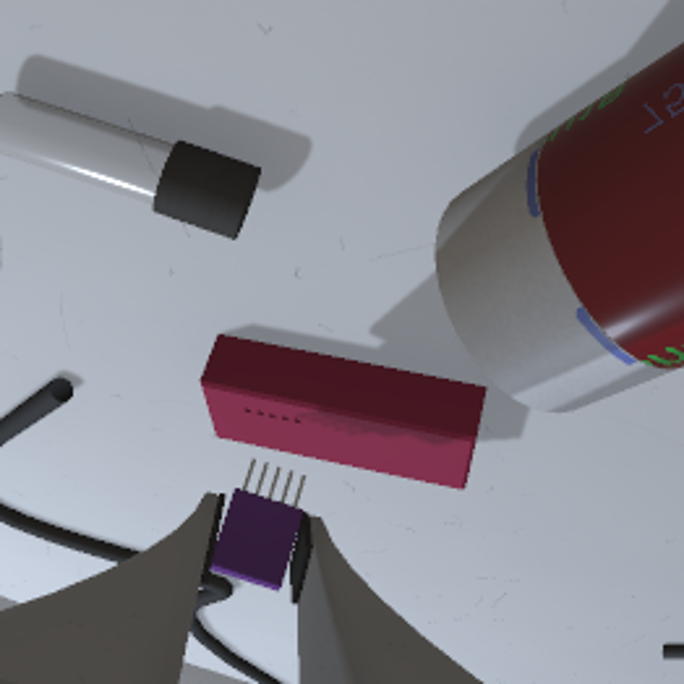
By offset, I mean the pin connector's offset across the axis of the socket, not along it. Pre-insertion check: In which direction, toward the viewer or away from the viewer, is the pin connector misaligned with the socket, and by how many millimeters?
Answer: Away from the viewer, 2.7 mm
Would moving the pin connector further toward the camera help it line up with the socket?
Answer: Yes
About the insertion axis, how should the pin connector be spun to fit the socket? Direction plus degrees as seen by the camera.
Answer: CCW 13°
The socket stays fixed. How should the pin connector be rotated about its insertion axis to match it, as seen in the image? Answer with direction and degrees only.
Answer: counterclockwise 13 degrees
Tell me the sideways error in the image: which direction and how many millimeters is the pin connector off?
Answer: Right, 4.3 mm
